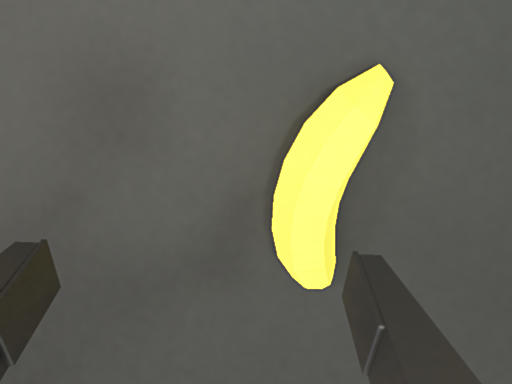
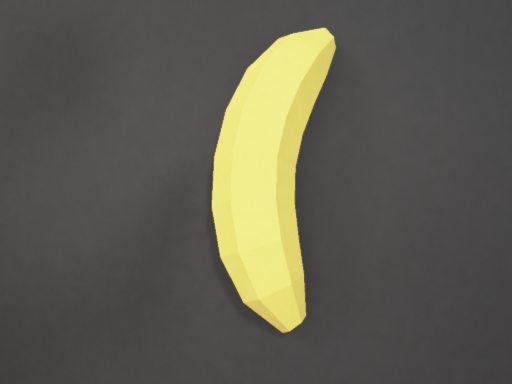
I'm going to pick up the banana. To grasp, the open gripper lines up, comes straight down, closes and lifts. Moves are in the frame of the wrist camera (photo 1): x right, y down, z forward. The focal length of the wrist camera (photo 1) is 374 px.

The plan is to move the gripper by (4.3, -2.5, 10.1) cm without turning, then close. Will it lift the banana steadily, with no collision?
Yes.

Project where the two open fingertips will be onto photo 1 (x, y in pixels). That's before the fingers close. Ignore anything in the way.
(237, 180) and (381, 186)

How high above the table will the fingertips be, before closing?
1.3 cm

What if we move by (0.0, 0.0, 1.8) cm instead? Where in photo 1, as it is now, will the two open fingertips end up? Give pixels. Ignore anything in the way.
(85, 252) and (332, 261)

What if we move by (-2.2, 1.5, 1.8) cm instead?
(16, 299) and (265, 307)

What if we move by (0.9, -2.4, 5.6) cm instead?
(149, 180) and (336, 188)

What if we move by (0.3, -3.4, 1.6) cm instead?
(91, 143) and (342, 154)

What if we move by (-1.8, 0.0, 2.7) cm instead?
(45, 248) and (275, 256)

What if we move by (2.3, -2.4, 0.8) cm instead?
(151, 175) and (419, 186)

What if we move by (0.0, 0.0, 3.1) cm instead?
(102, 246) and (325, 254)
